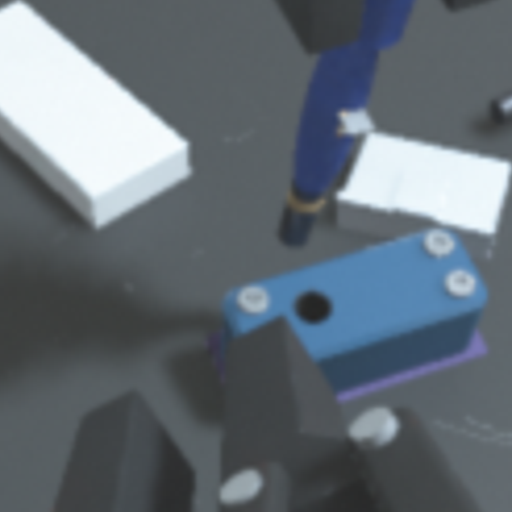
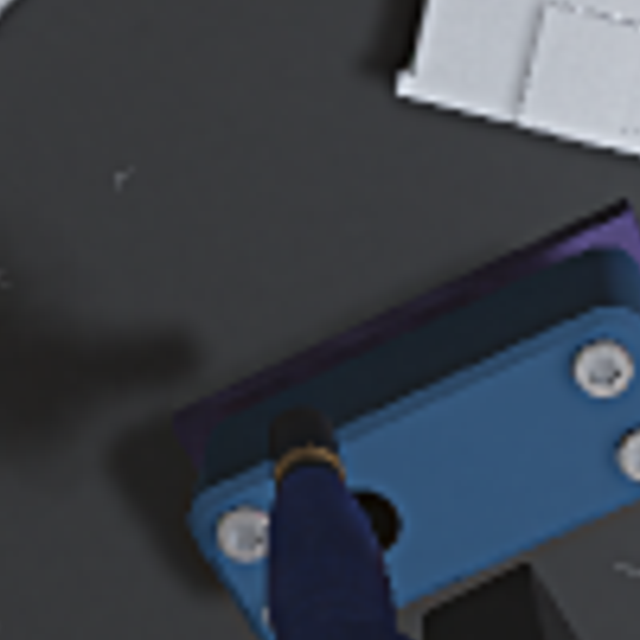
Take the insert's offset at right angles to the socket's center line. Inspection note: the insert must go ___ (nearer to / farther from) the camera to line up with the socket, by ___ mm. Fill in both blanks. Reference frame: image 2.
Farther from, 11.2 mm

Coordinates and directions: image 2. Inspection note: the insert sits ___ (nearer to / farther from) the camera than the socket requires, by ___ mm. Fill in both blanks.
Nearer to, 11.2 mm

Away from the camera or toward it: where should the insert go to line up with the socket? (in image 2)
Away from it

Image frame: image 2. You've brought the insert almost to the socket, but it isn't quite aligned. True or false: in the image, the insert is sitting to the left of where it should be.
True

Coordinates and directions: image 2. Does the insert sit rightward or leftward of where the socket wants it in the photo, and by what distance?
Leftward, 6.9 mm

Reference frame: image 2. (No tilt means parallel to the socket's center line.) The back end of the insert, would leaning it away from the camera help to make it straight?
Yes

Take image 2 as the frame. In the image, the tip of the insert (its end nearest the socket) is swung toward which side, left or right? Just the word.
left

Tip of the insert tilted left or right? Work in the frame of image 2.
Left

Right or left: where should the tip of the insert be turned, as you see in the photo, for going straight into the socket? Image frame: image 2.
right
